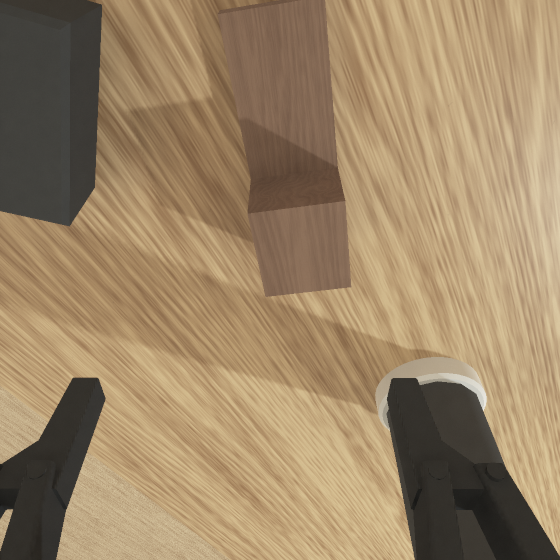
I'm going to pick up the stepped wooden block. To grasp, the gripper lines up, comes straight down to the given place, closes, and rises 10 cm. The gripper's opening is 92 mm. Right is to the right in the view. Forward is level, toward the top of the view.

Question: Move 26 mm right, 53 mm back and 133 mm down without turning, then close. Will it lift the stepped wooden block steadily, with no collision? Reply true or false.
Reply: true

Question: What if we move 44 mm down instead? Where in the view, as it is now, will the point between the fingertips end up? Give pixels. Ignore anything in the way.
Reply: (252, 298)
